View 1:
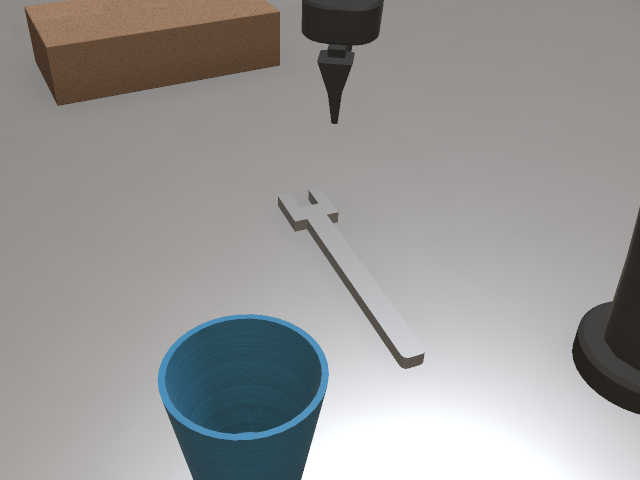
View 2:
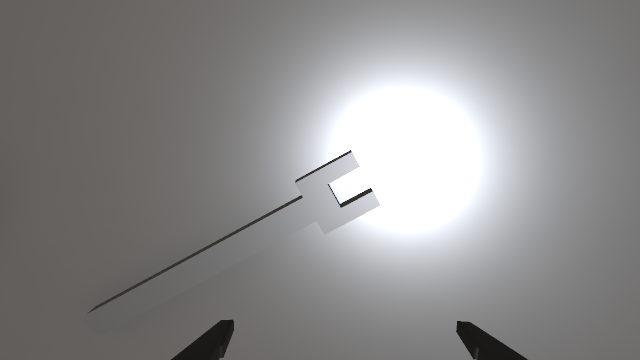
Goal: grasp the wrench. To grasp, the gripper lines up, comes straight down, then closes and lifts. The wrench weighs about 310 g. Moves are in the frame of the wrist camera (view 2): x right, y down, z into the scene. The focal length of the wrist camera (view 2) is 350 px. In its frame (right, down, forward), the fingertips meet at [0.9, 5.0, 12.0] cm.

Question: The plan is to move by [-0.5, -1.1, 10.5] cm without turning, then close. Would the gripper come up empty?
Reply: Yes

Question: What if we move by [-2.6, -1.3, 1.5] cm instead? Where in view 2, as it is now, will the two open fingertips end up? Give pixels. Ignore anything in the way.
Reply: [175, 275] and [373, 276]

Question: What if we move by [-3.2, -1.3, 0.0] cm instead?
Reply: [139, 285] and [362, 286]

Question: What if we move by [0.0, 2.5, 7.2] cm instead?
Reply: [266, 315] and [405, 316]

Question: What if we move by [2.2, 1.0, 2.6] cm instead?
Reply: [302, 321] and [484, 323]

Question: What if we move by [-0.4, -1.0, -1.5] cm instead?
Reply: [209, 311] and [464, 313]

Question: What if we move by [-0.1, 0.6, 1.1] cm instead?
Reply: [237, 328] and [440, 329]

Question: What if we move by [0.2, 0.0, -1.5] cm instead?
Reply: [229, 343] and [482, 345]
